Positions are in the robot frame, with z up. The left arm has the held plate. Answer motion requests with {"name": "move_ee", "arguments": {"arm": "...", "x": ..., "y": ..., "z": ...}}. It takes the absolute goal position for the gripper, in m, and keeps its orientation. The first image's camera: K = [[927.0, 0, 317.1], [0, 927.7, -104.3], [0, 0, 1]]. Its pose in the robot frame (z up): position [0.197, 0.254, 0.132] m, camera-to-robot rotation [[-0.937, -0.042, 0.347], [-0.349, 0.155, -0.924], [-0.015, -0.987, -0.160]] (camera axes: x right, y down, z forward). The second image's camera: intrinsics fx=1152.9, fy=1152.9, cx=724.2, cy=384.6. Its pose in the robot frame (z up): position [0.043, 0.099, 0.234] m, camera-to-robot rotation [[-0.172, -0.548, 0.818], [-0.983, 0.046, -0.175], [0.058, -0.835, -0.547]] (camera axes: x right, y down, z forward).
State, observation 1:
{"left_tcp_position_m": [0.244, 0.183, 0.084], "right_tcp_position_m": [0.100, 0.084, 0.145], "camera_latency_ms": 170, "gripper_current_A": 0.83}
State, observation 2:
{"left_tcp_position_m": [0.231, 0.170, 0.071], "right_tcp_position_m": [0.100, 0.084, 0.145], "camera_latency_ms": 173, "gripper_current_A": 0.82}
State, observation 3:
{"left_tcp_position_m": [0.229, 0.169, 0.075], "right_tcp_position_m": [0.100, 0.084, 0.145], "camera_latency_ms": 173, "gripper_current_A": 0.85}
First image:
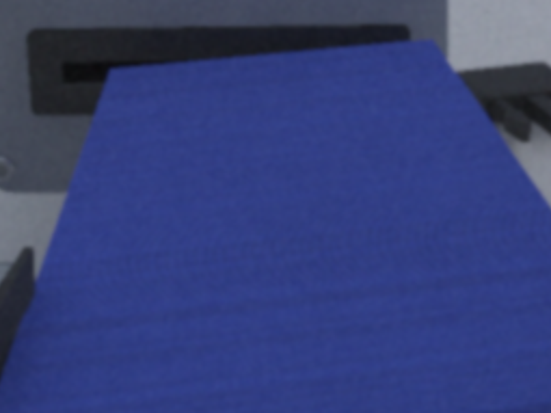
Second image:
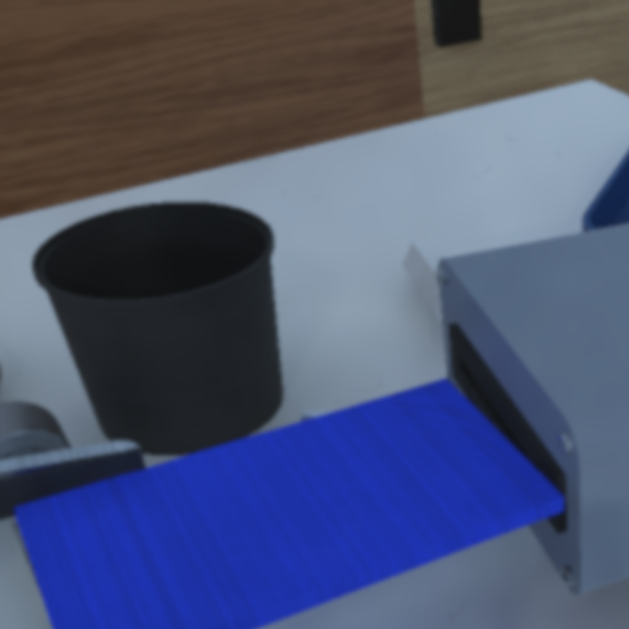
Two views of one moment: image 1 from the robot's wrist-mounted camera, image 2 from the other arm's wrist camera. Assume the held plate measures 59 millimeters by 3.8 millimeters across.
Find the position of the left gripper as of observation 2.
[0.231, 0.170, 0.071]
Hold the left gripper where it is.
{"name": "move_ee", "arguments": {"arm": "left", "x": 0.229, "y": 0.169, "z": 0.075}}
